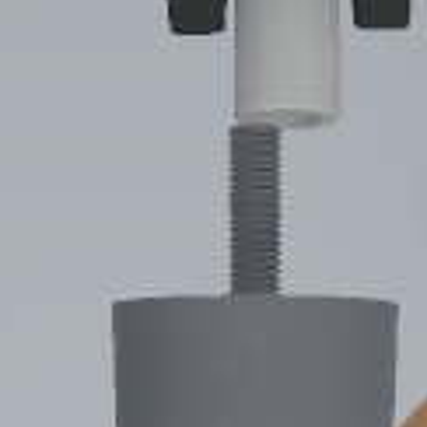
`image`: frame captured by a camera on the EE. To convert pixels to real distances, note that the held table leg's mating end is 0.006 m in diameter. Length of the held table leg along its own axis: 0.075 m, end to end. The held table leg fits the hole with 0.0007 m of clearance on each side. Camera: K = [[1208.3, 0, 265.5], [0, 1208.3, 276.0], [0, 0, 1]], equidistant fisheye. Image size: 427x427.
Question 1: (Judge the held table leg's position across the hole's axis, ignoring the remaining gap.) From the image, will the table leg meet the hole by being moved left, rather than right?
No
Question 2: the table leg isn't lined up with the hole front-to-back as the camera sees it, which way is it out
forward, toward the camera
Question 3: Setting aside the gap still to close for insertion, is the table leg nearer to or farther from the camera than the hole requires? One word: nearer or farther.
nearer
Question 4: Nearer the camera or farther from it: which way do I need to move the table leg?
Farther from it.
